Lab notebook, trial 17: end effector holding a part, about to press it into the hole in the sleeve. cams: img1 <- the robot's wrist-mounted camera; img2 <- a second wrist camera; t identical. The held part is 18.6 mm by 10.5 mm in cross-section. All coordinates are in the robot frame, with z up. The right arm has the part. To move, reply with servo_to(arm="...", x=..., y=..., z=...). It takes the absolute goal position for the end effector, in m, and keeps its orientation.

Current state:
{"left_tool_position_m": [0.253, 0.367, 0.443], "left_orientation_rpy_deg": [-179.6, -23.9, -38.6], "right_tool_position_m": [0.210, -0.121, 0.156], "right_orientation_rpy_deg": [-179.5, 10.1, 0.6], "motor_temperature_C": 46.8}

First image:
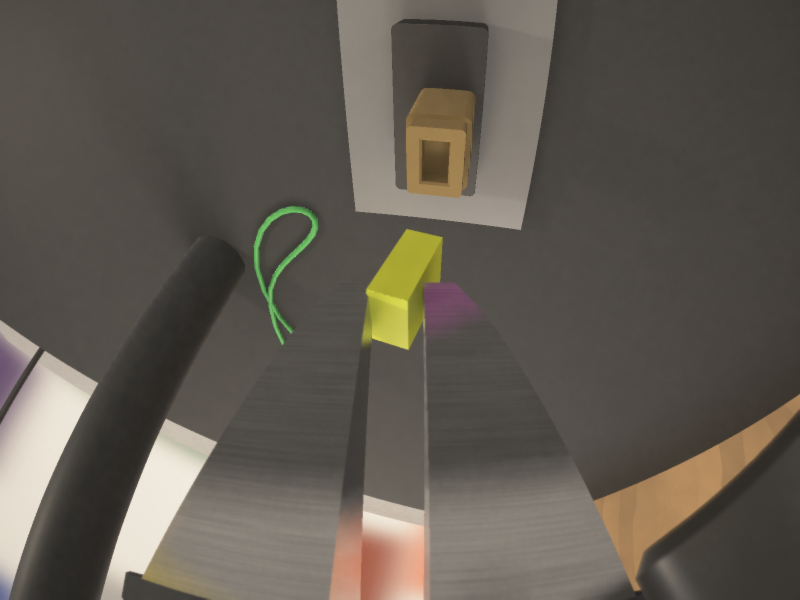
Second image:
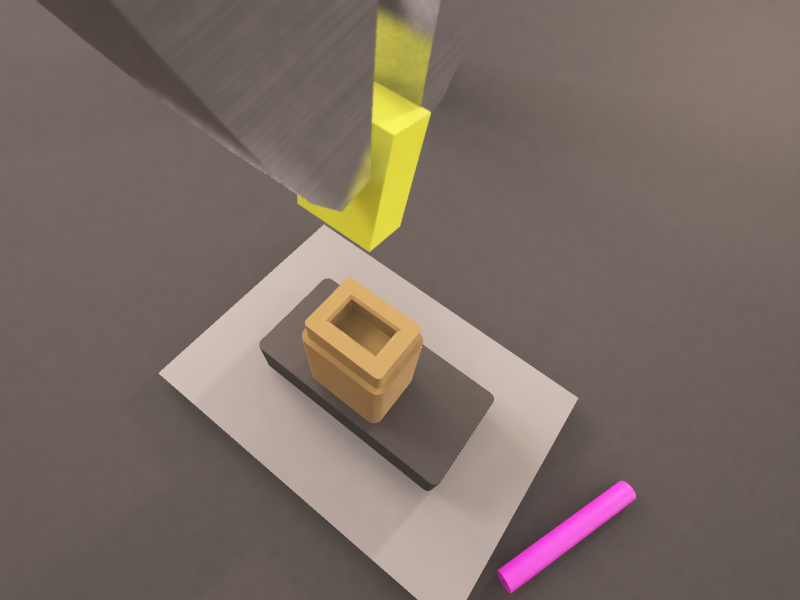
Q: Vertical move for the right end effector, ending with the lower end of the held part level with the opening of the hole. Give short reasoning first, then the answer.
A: Now at [0.210, -0.121, 0.156]
Move by [0.000, 0.000, -0.059]
x: 0.210 + 0.000 = 0.210
y: -0.121 + 0.000 = -0.121
z: 0.156 - 0.059 = 0.097
Final answer: servo_to(arm="right", x=0.210, y=-0.121, z=0.097)
